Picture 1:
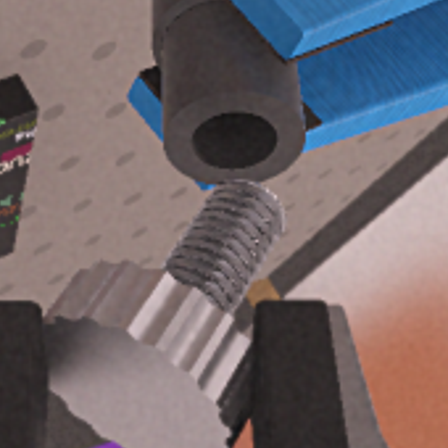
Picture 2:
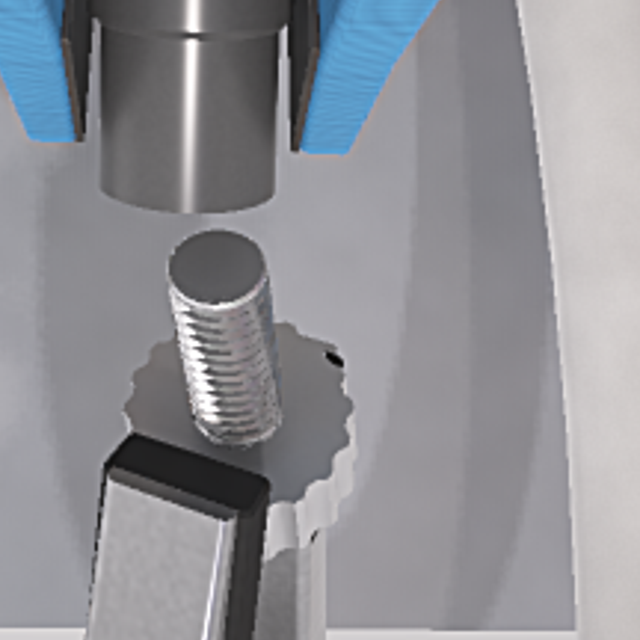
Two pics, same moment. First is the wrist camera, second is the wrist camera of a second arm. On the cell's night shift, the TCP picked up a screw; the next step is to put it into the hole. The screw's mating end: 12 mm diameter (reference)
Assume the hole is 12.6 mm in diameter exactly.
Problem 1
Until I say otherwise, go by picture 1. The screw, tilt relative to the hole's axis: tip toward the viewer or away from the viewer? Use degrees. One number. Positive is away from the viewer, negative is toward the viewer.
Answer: 6

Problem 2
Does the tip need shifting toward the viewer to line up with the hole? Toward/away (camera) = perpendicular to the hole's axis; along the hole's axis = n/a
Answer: yes

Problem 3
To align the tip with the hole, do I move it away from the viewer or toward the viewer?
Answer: toward

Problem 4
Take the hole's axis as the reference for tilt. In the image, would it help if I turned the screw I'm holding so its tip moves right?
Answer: No

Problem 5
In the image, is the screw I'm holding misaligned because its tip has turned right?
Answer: Yes
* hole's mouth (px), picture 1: (234, 141)
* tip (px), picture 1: (250, 206)
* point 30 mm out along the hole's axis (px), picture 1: (247, 316)
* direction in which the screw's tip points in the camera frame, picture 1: [0.48, -0.64, 0.60]
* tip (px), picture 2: (215, 266)
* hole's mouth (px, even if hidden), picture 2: (185, 184)
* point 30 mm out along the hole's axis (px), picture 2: (179, 430)
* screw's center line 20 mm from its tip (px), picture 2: (232, 376)
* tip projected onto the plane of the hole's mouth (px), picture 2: (217, 195)
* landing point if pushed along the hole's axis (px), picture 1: (247, 162)

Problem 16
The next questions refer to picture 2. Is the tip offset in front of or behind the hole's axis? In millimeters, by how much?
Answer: 3.6 mm in front

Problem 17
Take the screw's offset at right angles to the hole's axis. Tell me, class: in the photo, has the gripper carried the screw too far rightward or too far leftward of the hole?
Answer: It has carried it too far rightward.

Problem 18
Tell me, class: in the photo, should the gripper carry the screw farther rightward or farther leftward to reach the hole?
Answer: It should carry it farther leftward.
